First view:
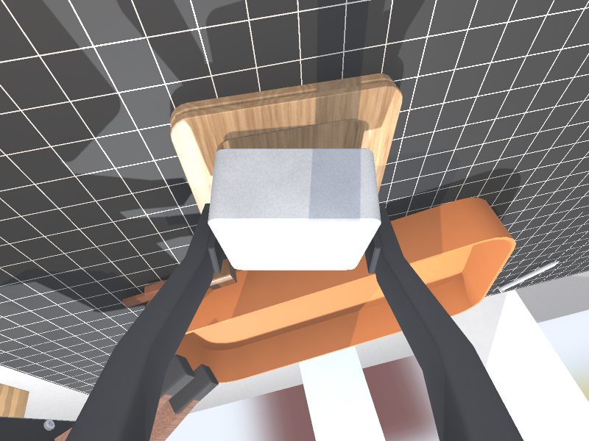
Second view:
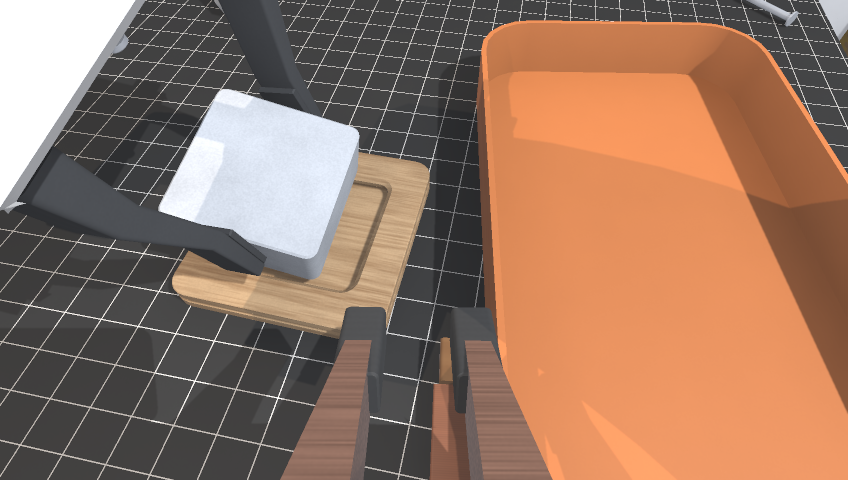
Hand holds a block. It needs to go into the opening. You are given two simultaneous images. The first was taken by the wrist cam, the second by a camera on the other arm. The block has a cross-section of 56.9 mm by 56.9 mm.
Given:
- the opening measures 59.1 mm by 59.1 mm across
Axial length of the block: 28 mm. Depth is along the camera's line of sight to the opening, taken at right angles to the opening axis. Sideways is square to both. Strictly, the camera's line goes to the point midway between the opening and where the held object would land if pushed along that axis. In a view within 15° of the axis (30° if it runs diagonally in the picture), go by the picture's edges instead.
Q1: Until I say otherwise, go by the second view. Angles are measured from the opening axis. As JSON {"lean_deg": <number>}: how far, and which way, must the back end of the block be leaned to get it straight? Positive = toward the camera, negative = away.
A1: {"lean_deg": -18}
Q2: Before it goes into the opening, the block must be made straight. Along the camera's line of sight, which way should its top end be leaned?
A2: Away from the camera
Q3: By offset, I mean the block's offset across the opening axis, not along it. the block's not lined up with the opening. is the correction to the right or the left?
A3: to the right
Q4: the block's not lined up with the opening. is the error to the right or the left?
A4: to the left
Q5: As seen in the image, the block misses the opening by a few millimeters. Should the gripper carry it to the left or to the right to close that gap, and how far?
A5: To the right, 10.3 mm
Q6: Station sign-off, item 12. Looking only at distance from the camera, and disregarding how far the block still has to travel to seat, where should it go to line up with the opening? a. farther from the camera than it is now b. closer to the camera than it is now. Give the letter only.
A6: b
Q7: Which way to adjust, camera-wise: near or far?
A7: Near.
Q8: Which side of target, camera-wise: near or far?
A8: Far.
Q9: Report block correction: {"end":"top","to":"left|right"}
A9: {"end":"top","to":"left"}
